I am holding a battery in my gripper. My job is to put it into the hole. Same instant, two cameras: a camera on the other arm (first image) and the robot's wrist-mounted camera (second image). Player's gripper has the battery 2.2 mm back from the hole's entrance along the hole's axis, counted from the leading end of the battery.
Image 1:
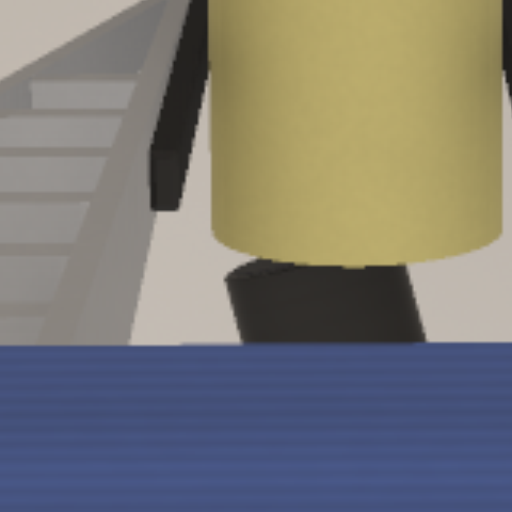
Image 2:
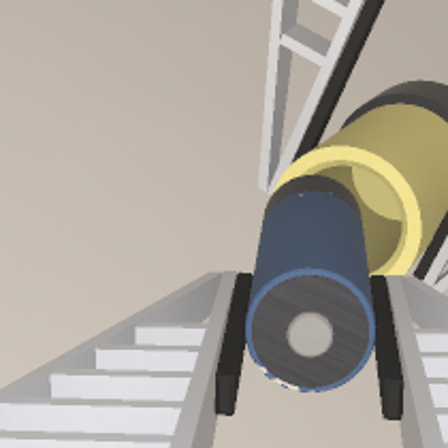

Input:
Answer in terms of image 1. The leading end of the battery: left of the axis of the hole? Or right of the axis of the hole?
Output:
left
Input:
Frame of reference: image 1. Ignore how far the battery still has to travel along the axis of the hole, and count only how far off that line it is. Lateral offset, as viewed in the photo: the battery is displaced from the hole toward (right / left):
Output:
Left
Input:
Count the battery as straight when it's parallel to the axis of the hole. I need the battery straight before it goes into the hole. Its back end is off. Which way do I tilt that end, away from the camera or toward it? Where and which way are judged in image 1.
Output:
Away from the camera.
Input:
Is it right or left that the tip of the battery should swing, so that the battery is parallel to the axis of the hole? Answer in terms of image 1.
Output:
right
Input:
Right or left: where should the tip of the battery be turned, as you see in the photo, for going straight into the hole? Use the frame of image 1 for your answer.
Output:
right
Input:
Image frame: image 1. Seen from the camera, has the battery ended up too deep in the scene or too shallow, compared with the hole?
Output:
Too deep
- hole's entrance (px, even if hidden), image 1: (357, 227)
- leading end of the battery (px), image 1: (309, 250)
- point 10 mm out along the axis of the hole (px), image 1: (358, 349)
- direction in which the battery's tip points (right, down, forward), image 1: [-0.26, -0.96, 0.03]
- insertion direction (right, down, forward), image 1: [-0.01, -0.99, -0.12]
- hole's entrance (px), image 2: (343, 223)
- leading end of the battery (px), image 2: (312, 222)
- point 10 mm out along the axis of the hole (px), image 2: (323, 241)
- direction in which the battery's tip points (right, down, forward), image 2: [0.05, -0.26, 0.96]
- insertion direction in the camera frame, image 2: [0.33, -0.27, 0.90]
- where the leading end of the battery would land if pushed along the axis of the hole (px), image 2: (317, 218)
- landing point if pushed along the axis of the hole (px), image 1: (309, 222)
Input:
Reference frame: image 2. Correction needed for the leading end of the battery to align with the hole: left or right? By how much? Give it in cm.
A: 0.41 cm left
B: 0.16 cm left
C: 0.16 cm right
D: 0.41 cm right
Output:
D
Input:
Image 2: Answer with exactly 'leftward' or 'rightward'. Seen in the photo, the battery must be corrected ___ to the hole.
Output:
rightward
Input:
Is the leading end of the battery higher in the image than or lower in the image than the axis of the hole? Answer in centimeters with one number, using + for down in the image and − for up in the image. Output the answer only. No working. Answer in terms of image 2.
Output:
-0.04
